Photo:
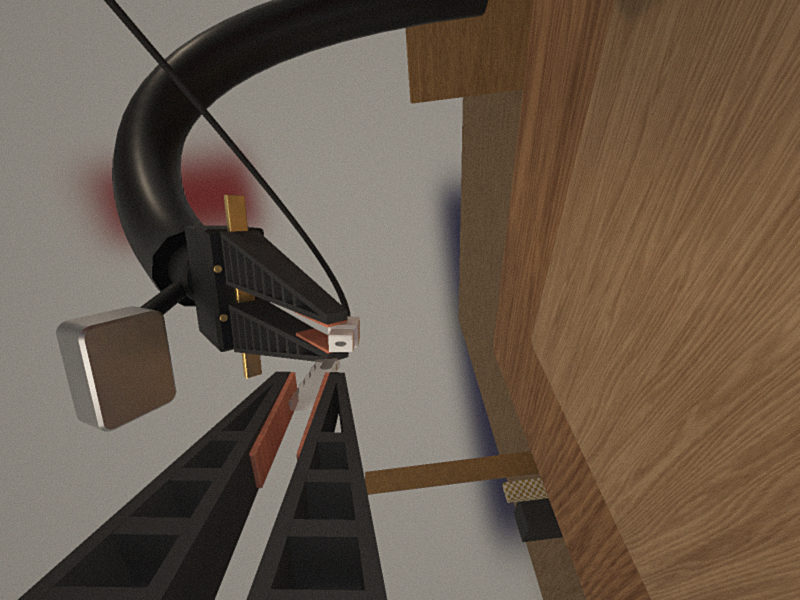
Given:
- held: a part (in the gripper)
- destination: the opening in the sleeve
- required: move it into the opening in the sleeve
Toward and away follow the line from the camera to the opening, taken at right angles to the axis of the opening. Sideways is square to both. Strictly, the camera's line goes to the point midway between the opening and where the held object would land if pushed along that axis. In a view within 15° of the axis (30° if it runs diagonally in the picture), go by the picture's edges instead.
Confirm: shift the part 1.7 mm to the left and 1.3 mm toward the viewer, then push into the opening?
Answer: No. That move goes the wrong way. Swing the part's rear end 4° to the right, pivoting on its leading end. Roll it 5° clockwise, as seen from its rear end. Move the part 1.7 mm to the right and 1.3 mm toward the viewer. Then slide it straight in.

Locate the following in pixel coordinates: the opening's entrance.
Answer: [340, 343]

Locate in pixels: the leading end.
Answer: [331, 357]

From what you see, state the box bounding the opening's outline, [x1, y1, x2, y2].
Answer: [335, 341, 346, 346]

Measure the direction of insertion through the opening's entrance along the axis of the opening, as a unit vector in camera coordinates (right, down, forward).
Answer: [-0.04, -0.25, 0.97]

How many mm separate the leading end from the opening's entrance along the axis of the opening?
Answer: 12.2 mm

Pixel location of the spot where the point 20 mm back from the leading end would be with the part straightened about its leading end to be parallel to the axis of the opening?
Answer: [323, 380]

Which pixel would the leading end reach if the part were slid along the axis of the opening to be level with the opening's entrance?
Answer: [336, 345]

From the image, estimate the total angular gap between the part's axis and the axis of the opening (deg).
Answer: 5
